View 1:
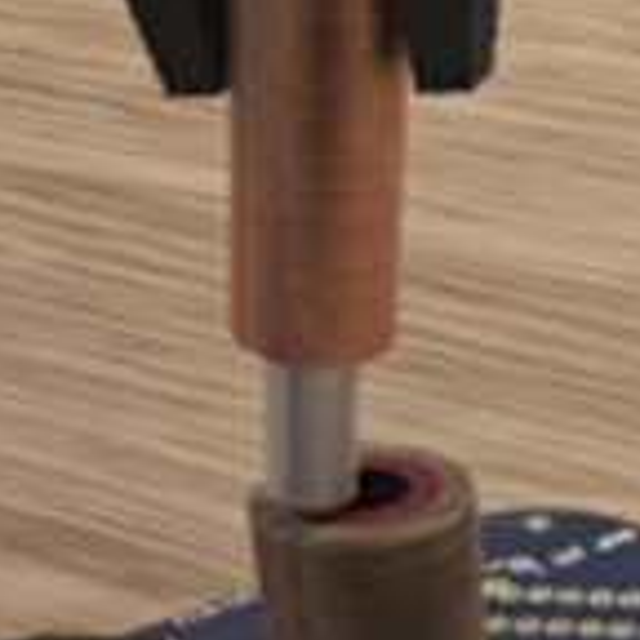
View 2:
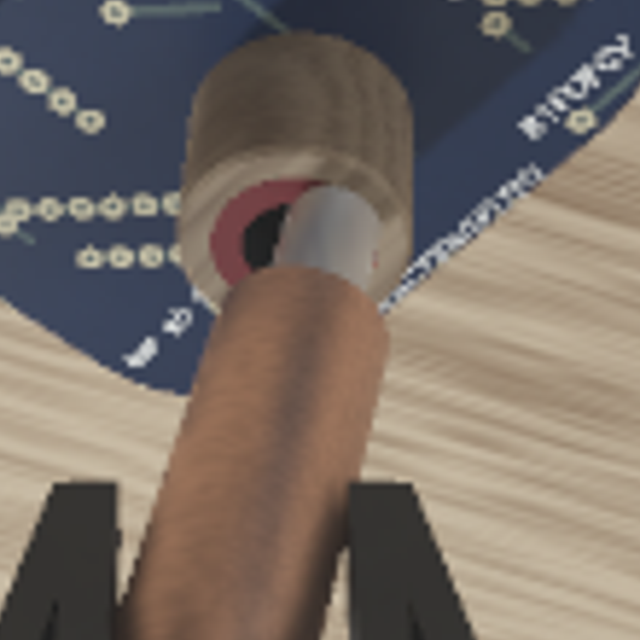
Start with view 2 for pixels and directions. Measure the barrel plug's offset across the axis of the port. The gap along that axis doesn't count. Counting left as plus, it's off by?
-2 mm
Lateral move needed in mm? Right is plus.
-2 mm
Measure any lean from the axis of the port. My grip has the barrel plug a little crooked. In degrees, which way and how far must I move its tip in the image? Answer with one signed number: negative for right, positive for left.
8°
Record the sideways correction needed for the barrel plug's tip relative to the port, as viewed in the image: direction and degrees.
Left, 8°
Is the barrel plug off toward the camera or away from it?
toward
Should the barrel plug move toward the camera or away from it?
away
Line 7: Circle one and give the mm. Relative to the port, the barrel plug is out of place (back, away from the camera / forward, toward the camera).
Forward, toward the camera, 3 mm
